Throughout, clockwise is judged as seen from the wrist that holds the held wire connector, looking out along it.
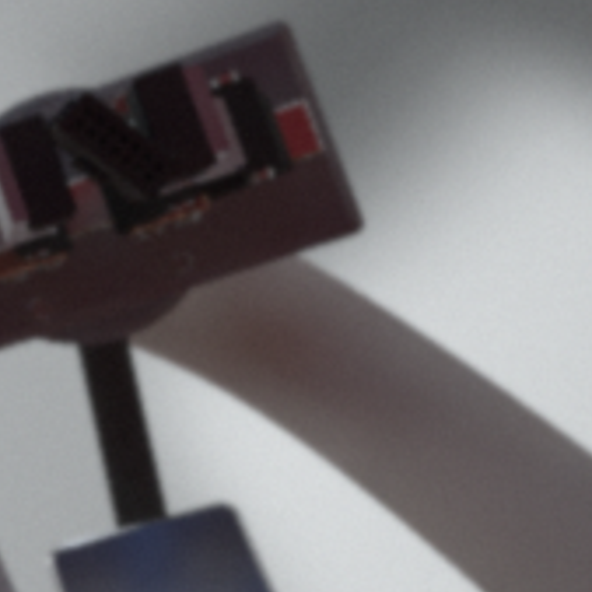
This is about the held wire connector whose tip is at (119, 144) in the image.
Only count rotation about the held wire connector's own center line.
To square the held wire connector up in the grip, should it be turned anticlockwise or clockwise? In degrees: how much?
anticlockwise, 31 degrees
